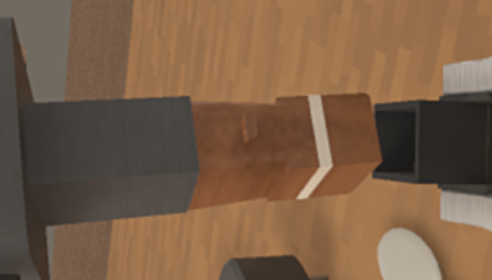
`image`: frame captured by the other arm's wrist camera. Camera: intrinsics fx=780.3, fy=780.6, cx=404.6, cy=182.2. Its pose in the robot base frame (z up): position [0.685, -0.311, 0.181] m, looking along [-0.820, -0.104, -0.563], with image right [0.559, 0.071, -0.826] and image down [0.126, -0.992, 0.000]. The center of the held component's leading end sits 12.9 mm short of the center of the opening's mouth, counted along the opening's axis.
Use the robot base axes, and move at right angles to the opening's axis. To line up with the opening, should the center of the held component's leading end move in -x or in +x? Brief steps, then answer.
Move down in the image ≈ -1.0 mm, along [0.08, -1.00, -0.01]
Move away from the camera ≈ 11.7 mm, along [-0.98, -0.07, -0.16]
x: -1.0 × 0.08 + 11.7 × -0.98 = -11.5 mm
Final answer: -x

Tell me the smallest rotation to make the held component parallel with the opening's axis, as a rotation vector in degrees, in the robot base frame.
[-5, 2, -1]

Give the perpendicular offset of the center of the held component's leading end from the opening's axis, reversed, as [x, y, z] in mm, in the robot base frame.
[-11.6, 0.1, -1.9]

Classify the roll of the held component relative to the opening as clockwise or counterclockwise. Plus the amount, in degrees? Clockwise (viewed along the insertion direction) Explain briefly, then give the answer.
Across its leading end, its midline runs from (355, 114) to (366, 176)
Matched to the opening, that would run from (358, 112) to (363, 178)
So it's rolled about 20° counterclockwise
Final answer: 20° counterclockwise

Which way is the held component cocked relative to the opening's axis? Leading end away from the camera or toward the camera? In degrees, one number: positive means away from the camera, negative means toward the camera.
-3

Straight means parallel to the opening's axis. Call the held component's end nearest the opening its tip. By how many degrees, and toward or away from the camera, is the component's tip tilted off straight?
3 degrees, toward the camera.

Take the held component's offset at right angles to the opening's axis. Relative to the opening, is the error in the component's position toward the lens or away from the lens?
Toward the lens

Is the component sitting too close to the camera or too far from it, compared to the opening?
Too close

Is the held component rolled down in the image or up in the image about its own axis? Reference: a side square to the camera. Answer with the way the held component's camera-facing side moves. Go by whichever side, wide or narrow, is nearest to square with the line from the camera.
up

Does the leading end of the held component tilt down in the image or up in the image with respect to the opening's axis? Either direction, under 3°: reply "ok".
up

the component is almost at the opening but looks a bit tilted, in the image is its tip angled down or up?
its tip is angled up.

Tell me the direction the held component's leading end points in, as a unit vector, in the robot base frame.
[0.20, 0.11, -0.97]

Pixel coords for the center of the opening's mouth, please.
(394, 141)

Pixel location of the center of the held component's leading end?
(360, 145)

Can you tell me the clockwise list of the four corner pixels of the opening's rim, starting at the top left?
(375, 110), (416, 107), (414, 176), (374, 172)

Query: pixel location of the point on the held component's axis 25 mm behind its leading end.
(242, 154)

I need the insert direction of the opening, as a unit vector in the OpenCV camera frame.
[0.91, -0.01, 0.42]

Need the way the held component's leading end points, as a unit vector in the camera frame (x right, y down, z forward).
[0.93, -0.09, 0.37]

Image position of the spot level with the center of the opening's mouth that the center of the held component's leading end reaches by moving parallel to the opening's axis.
(415, 146)
